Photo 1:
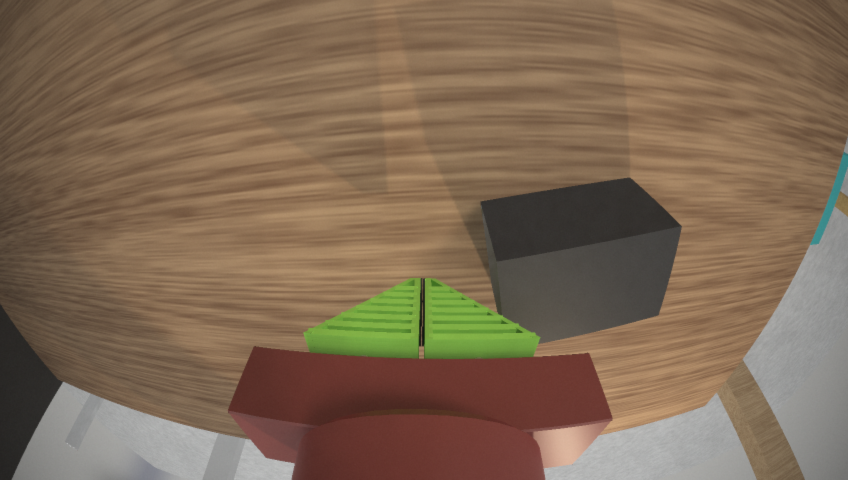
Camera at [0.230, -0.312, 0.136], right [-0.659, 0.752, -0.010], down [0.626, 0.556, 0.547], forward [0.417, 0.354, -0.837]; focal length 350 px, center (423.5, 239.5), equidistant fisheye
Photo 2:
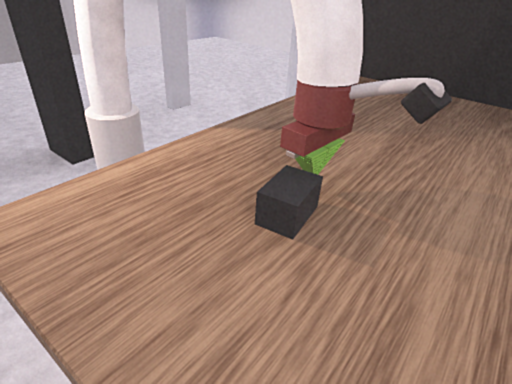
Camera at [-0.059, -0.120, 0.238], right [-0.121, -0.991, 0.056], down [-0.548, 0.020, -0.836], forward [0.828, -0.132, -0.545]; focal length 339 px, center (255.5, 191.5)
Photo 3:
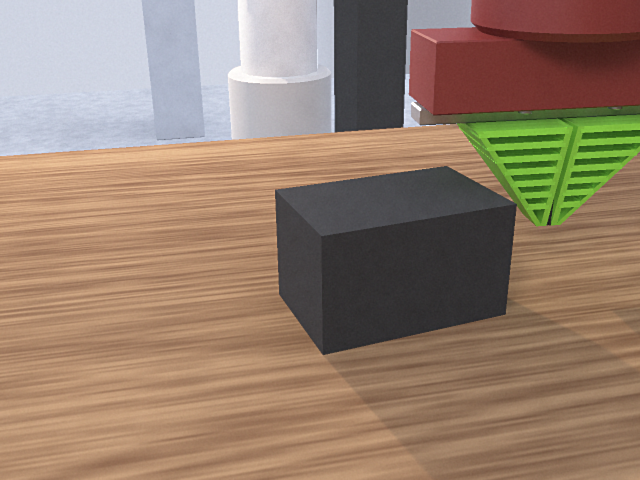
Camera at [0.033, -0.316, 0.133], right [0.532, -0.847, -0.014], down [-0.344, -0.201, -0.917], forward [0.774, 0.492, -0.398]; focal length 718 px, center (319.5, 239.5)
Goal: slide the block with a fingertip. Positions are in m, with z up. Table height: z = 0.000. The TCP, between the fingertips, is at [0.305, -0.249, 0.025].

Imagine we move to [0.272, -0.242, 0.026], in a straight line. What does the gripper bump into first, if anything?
The block

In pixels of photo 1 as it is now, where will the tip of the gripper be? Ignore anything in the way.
[492, 252]

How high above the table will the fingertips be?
0.026 m

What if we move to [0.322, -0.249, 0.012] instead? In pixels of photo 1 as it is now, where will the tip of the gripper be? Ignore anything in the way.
[398, 293]

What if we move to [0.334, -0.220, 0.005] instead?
[427, 323]

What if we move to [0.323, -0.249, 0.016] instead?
[397, 299]

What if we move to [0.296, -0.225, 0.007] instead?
[471, 279]

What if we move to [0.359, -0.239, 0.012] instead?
[370, 337]
